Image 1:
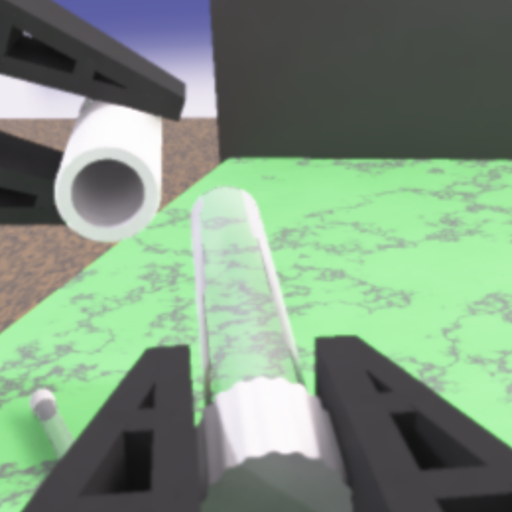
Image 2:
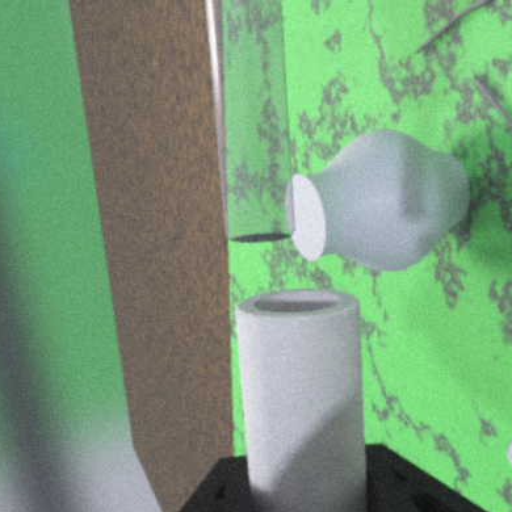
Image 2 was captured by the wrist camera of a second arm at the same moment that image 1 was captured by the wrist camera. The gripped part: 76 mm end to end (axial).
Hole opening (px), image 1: (108, 194)
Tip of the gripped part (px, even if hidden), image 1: (224, 217)
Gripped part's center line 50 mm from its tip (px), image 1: (251, 372)
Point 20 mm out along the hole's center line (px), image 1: (100, 239)
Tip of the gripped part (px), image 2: (260, 237)
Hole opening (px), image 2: (297, 301)
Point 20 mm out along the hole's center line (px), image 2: (287, 145)
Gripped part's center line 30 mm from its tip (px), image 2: (245, 28)
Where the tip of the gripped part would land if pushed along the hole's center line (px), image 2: (263, 277)
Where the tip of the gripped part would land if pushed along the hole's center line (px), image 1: (222, 203)

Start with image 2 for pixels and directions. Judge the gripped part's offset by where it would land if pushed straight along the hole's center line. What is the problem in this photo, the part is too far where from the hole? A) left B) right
A

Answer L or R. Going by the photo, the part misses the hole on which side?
L

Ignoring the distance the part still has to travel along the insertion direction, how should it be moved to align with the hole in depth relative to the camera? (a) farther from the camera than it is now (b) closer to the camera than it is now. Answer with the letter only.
b

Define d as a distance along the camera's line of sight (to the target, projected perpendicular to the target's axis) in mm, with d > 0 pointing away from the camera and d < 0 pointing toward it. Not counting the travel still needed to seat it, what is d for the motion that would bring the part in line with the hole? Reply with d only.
-17.6
